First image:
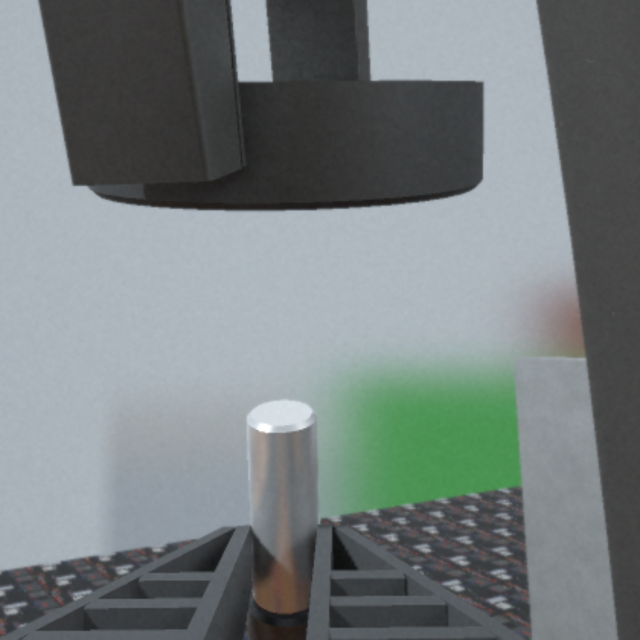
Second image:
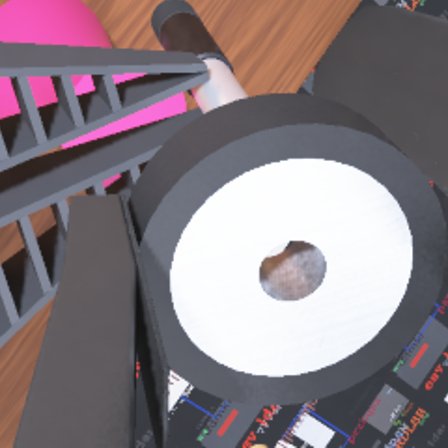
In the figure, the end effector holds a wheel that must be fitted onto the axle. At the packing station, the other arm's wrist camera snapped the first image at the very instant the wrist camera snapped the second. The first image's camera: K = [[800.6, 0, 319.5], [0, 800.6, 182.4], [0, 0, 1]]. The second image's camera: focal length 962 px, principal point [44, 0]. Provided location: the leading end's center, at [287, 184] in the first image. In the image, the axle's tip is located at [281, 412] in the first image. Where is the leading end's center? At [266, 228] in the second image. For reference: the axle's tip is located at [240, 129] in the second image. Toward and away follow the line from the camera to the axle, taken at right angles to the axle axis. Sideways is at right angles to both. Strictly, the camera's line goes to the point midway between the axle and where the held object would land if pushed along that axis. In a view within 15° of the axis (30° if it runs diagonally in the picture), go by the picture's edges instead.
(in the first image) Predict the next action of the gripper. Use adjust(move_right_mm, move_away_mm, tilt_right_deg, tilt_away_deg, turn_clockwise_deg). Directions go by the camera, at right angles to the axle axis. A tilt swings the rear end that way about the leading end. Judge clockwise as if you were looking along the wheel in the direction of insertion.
adjust(-1.5, 4.1, -1, -2, 0)
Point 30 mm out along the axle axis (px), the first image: [274, 174]
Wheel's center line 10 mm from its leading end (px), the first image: [285, 97]
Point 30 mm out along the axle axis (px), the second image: [291, 213]
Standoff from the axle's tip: 29 mm
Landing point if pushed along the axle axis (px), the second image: [220, 144]
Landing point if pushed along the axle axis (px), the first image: [294, 426]
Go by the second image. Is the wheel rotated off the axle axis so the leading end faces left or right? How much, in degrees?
Left, 1 deg
